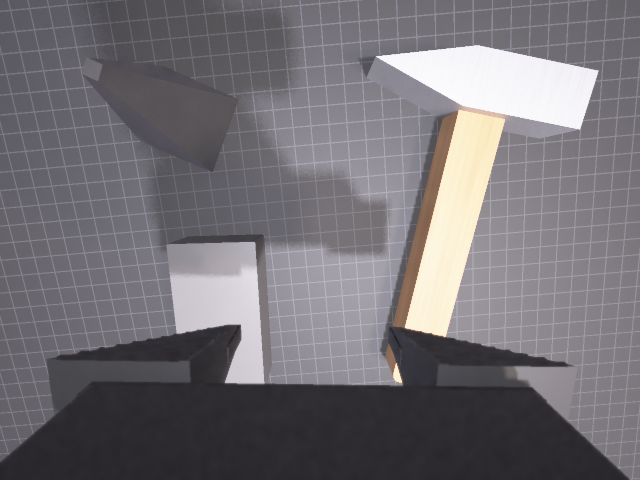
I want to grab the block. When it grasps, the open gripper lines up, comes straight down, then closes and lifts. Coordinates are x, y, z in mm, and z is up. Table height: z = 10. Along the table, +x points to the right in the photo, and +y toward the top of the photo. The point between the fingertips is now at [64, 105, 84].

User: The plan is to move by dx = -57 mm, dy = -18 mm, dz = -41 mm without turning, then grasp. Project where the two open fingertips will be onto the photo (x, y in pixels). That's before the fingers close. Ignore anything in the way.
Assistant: [157, 327] and [266, 328]

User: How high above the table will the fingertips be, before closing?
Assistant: 34 mm

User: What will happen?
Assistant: The fingers miss it, and close on air.

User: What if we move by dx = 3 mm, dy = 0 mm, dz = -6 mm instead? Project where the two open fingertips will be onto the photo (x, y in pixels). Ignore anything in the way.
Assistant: [251, 325] and [391, 327]
